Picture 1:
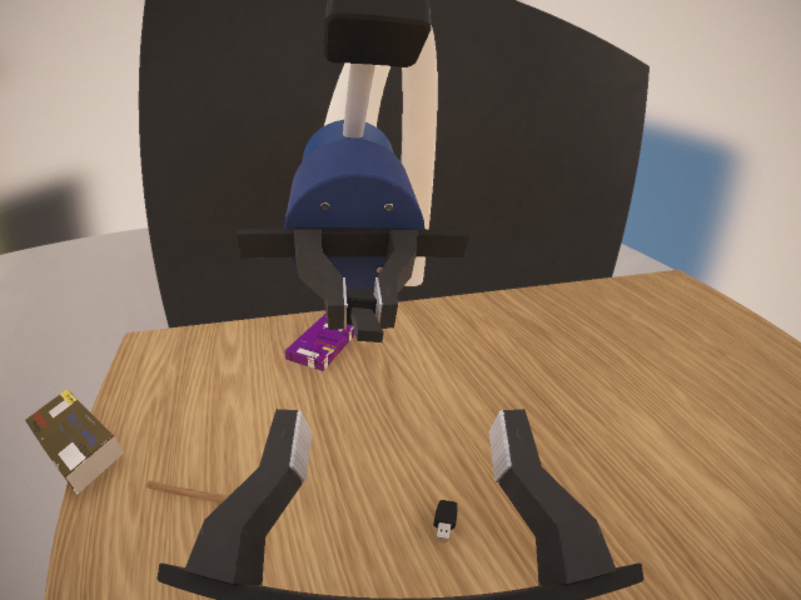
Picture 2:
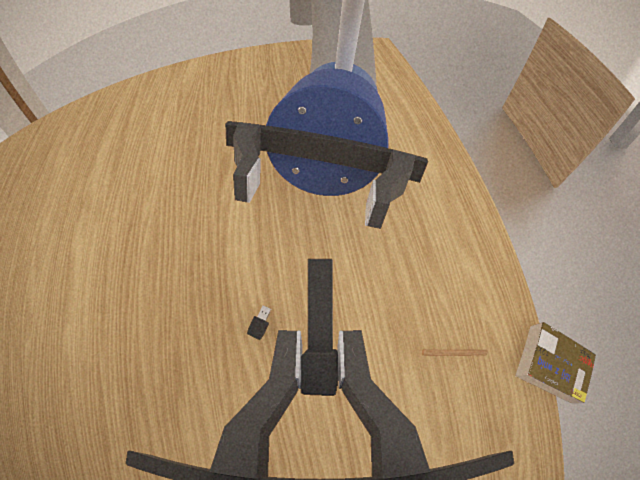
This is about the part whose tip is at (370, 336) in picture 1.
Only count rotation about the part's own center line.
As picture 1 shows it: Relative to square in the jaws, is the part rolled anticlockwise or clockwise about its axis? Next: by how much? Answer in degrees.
7 degrees clockwise
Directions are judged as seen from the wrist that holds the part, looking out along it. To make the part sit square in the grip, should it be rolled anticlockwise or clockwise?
clockwise
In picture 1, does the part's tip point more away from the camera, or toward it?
toward
